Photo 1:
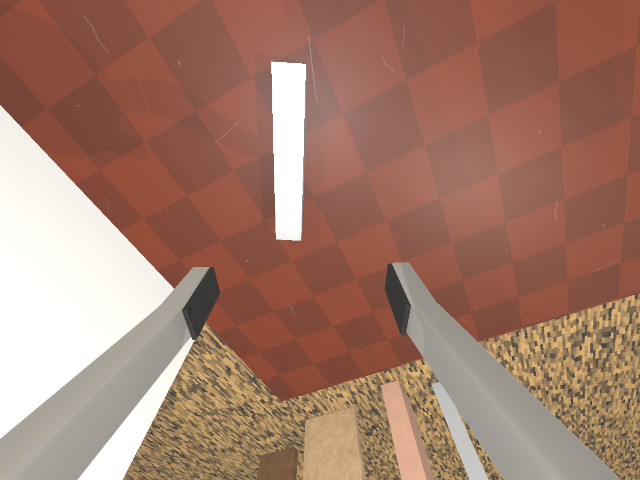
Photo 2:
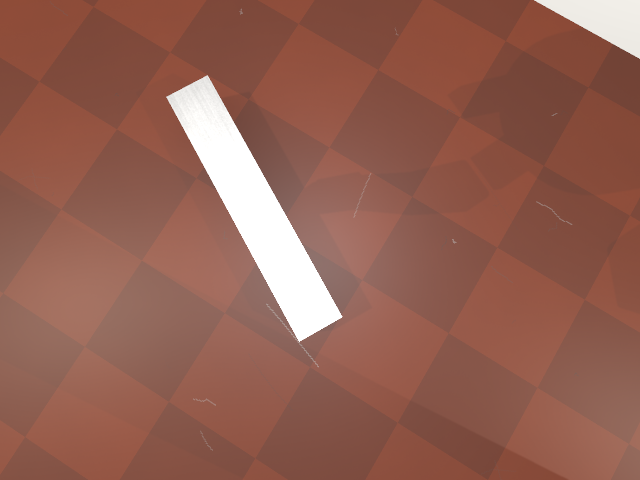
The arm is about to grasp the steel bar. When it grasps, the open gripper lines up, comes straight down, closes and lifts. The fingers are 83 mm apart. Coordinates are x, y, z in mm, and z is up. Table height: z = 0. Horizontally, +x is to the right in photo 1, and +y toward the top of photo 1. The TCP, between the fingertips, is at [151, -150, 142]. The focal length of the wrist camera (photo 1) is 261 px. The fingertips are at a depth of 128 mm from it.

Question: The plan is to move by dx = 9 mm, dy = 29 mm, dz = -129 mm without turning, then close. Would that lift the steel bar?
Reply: Yes
